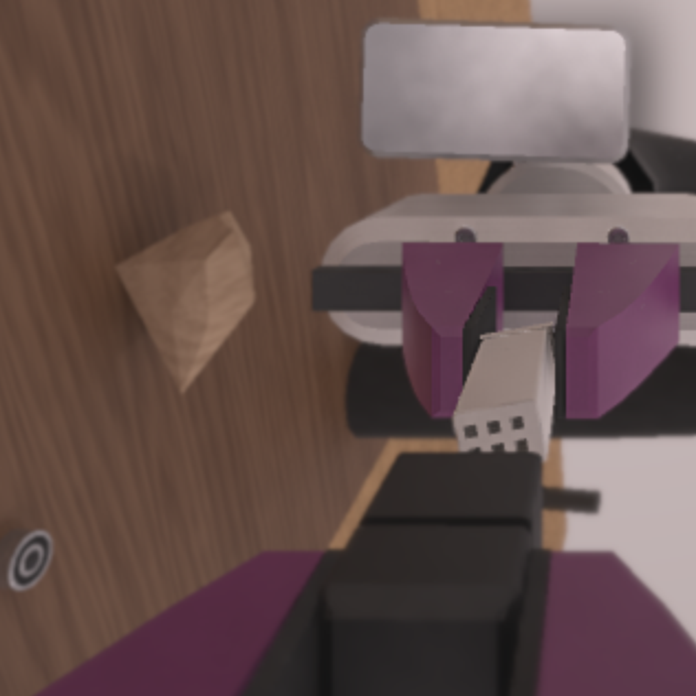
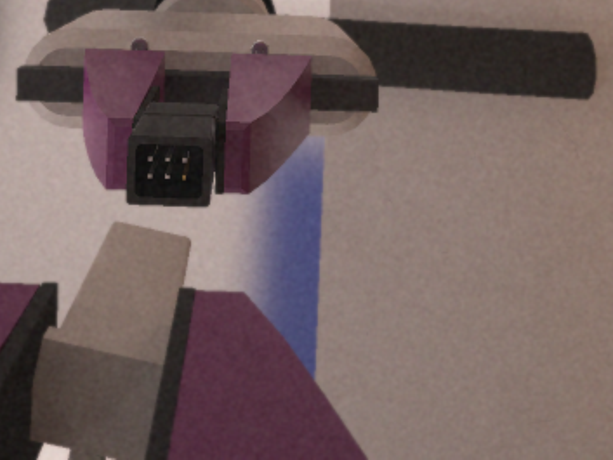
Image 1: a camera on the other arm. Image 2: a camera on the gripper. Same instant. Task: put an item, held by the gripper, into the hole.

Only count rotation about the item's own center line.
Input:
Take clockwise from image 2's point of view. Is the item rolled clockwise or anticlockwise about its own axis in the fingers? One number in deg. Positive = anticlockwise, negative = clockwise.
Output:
-10.6

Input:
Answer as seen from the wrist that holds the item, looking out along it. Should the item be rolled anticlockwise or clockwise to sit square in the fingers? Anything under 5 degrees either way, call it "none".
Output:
Anticlockwise

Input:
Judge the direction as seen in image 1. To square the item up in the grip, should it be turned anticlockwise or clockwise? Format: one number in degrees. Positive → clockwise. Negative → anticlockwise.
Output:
10.6

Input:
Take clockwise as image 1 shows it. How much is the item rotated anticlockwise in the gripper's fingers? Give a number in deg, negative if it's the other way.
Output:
10.6
